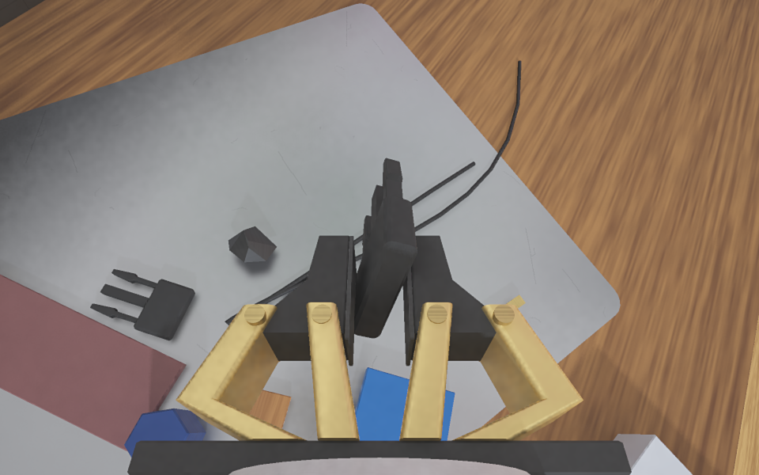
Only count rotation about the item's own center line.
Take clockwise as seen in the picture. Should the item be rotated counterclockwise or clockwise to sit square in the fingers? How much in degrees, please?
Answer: 17 degrees counterclockwise
